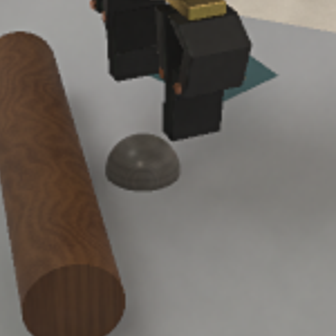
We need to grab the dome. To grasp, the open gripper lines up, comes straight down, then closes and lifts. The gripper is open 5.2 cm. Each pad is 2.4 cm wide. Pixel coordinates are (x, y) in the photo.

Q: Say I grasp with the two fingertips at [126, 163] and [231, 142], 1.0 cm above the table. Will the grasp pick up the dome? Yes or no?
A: No
